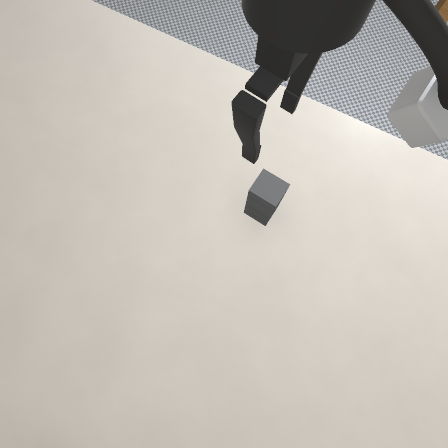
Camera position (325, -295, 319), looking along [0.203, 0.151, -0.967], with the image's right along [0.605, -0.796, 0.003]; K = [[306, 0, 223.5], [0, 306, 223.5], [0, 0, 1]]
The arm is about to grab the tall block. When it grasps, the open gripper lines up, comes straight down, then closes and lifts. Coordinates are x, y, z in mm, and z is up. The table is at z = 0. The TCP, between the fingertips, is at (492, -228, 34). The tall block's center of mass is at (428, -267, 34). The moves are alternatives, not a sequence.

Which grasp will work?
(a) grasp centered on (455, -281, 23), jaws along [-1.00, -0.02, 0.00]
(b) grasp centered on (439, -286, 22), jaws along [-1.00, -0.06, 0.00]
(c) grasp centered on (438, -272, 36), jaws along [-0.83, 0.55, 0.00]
(c)

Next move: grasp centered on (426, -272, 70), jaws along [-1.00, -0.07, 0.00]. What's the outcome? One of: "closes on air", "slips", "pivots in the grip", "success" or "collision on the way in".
closes on air

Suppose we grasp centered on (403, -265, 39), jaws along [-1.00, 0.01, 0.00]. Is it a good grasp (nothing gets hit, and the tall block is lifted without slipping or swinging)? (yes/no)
no

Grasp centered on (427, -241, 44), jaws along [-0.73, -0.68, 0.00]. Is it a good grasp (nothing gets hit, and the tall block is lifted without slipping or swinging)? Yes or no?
No

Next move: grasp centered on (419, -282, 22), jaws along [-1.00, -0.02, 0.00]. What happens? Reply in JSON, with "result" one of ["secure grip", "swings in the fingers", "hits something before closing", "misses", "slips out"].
{"result": "secure grip"}

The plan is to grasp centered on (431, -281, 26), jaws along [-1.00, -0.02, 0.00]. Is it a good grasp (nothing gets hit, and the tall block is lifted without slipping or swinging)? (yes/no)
yes

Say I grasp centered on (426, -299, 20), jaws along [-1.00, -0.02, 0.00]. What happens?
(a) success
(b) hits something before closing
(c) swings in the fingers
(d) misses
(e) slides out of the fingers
d

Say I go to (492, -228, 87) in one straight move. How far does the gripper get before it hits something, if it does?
All the way

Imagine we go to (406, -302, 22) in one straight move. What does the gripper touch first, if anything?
The tall block

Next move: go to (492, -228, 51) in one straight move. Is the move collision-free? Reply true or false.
true
